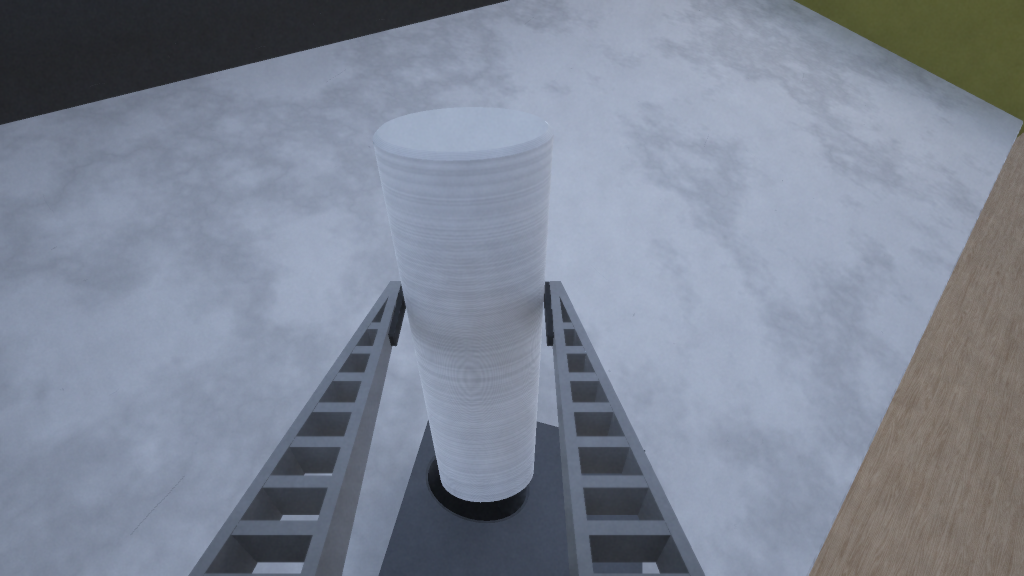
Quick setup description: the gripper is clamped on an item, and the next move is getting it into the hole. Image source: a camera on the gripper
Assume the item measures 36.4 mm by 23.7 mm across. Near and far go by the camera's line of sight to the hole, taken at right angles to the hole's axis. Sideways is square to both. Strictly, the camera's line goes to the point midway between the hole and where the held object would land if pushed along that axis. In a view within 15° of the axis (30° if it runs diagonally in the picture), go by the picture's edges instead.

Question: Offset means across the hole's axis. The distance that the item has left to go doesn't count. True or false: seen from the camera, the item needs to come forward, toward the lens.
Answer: True
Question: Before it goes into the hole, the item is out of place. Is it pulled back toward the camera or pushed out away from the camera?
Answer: Pushed out
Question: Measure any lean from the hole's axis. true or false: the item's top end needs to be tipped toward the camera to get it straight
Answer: true
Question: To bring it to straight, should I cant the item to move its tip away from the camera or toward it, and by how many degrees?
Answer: Tip away from the camera, 6°
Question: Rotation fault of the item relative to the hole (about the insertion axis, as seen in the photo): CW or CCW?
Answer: CCW
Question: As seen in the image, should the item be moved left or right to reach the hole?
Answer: Left
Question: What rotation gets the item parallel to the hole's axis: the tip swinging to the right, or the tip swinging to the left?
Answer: Left
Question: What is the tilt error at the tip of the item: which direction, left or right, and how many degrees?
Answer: Right, 15°
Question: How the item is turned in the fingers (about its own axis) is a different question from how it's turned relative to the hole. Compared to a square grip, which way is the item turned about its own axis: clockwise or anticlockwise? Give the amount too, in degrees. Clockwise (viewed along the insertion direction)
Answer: Anticlockwise, 5°
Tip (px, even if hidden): [487, 473]
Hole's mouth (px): [478, 481]
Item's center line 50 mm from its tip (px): [482, 396]
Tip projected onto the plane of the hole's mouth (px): [485, 477]
